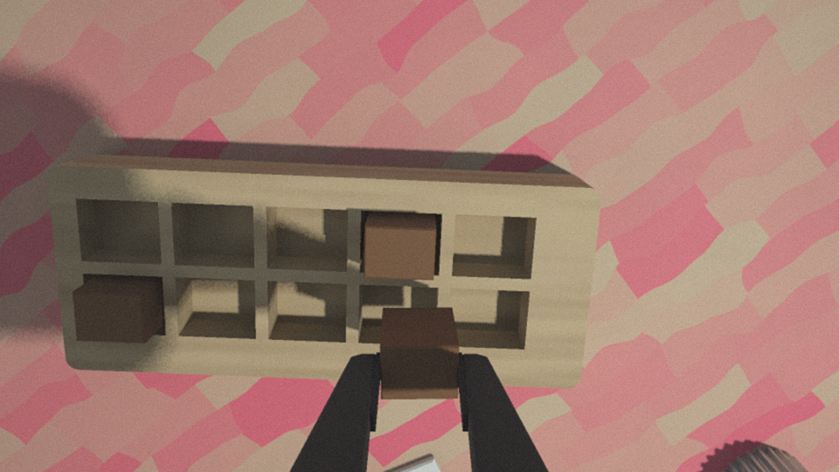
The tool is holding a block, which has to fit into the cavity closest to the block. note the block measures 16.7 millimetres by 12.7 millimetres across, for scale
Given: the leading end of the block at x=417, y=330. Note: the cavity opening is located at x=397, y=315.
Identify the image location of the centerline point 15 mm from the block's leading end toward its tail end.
x=418, y=360
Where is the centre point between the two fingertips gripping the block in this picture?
x=419, y=360
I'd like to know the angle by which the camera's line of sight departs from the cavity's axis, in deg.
22
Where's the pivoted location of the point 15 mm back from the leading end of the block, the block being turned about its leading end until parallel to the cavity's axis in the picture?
x=417, y=357
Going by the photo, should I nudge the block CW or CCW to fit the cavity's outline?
Nudge it 2° CW.
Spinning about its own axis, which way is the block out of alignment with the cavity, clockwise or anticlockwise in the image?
It's out anticlockwise.
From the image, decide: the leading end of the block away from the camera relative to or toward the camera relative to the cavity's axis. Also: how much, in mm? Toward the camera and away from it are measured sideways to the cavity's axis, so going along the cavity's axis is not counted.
0 mm
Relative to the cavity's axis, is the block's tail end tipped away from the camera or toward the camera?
away
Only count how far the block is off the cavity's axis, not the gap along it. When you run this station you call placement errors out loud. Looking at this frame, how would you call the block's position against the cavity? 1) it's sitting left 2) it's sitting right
2
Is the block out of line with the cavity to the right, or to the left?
right
